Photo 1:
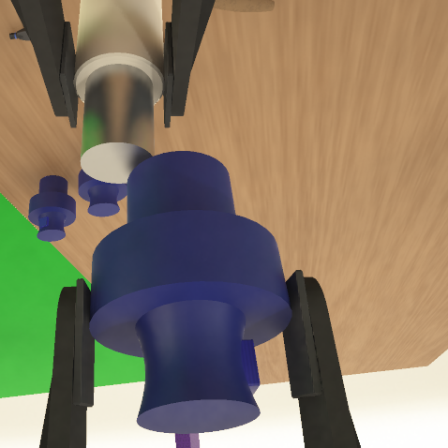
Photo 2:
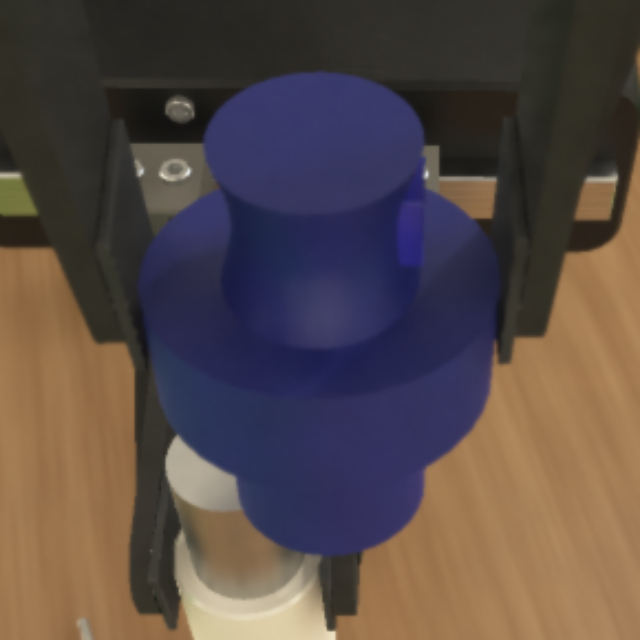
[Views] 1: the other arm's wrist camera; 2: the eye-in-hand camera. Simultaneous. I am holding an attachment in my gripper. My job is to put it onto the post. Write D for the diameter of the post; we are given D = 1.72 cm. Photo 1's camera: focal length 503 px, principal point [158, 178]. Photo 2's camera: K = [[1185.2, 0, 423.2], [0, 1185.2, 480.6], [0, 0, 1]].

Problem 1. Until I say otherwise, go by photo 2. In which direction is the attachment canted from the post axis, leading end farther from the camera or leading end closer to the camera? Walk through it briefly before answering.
Leading end at [331, 483]
50 mm back along its center line: [315, 155]
If it were straight, that would be at [303, 187]
The difference has a component of 32.7 px farther from the camera
At about 6.76 px/mm, that's 32.7 / 6.76 = 4.8 mm
Its tail end leans asin(4.8 / 50) = 6° that way, so its leading end points closer to the camera
So: Closer
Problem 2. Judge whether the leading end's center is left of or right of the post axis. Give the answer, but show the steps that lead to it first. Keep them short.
Leading end at [331, 483], post at [229, 459]
Gap along the axis ≈ 2.1 mm
Pushed straight on, it lands at [332, 492]
Its miss has a component of 96.7 px right
Scale that way ≈ 7.48 px/mm
Offset = 96.7 / 7.48 = 12.9 mm
So: Right
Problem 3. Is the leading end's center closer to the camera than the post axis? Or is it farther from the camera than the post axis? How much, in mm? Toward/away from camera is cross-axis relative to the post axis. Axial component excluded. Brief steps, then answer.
Photo 2: leading end at [331, 483], post at [229, 459]
Photo 1: leading end at [178, 183], post at [117, 164]
Let g be the gap along the axis, d the offset away from photo 2's camera, and s the offset to the right in photo 2
s ≈ 12.9 mm
In photo 2 it looks -5.8 mm out along the axis: 0.61 g + 0.79 d - 0.05 s = -5.8
In photo 1 it looks 4.3 mm out along the axis: 0.83 g - 0.54 d - 0.14 s = 4.3
Solving: g = 2.1 mm, d = -8.1 mm
So: Closer, 8.1 mm
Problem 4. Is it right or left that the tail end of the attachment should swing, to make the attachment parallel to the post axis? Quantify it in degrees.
Left, 2°
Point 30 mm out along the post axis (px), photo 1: [115, 289]
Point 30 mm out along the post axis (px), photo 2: [197, 304]
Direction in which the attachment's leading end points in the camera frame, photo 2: [-0.03, 0.66, 0.75]
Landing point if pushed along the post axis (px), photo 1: [177, 176]
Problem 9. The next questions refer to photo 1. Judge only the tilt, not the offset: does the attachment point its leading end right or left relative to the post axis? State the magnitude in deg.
Left, 1°
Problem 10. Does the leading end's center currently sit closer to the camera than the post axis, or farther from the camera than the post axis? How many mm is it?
Farther, 5.6 mm
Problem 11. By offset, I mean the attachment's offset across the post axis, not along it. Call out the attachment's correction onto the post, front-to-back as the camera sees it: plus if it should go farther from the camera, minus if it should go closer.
-5.6 mm
